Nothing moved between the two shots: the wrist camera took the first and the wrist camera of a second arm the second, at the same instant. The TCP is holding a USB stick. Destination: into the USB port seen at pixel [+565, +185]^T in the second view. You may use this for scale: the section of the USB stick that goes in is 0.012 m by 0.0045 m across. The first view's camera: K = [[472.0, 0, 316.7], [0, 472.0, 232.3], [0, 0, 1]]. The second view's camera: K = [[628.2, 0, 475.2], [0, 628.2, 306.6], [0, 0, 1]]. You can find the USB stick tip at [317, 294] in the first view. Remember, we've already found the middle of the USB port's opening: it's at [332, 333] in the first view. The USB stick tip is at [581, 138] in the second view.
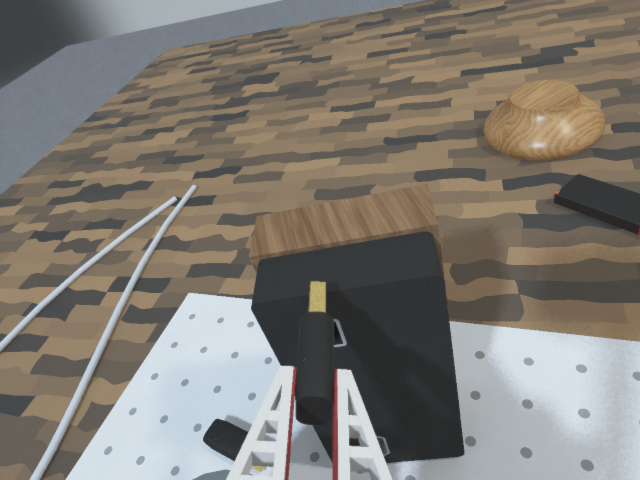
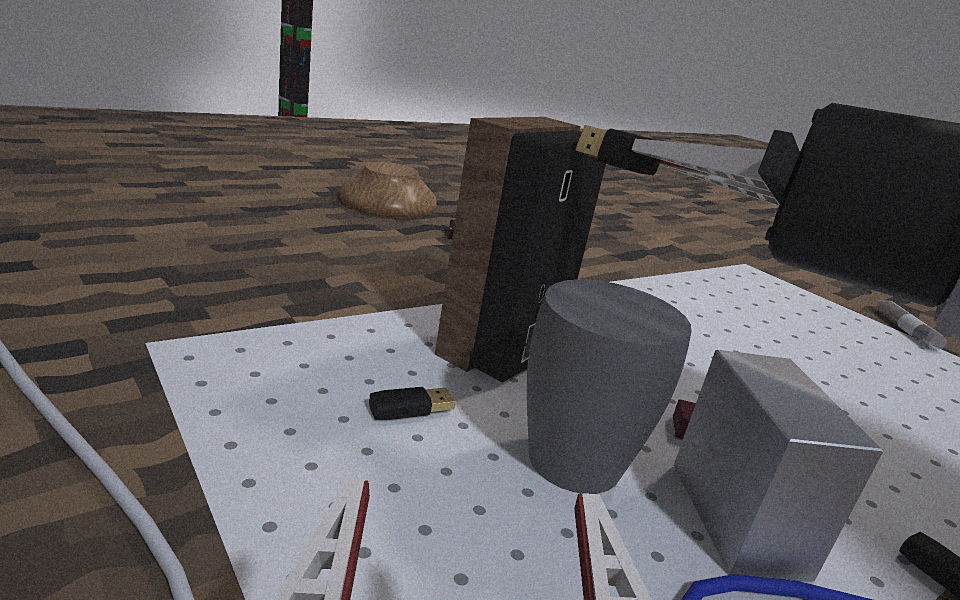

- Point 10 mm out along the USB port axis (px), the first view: [332, 359]
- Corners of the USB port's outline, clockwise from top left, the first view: [320, 323], [335, 321], [343, 343], [329, 345]
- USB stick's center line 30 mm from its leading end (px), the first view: [314, 385]
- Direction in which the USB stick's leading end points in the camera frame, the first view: [0.02, -0.65, 0.76]
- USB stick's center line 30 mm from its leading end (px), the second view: [642, 155]
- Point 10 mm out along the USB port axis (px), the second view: [584, 191]
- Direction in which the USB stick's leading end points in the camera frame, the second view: [-0.78, -0.37, 0.50]
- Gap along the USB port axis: 0.0023 m
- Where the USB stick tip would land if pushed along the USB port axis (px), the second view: [576, 137]
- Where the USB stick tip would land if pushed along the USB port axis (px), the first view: [317, 289]

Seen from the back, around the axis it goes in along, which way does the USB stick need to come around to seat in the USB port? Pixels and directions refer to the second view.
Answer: Counterclockwise

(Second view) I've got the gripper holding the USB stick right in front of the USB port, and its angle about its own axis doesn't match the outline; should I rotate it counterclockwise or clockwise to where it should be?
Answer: Rotate it 18° counterclockwise.

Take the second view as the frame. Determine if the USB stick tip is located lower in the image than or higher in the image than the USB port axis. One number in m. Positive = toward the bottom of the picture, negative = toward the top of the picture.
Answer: -0.0218

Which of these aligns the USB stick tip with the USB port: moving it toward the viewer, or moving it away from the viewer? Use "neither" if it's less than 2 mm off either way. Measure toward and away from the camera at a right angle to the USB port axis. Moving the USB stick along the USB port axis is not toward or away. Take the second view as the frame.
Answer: Away

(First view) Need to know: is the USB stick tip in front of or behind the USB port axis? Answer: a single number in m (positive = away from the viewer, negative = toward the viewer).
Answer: -0.0216

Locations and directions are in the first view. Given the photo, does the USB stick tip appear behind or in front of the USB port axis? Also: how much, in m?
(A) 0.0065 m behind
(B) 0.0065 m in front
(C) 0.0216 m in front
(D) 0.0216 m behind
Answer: C
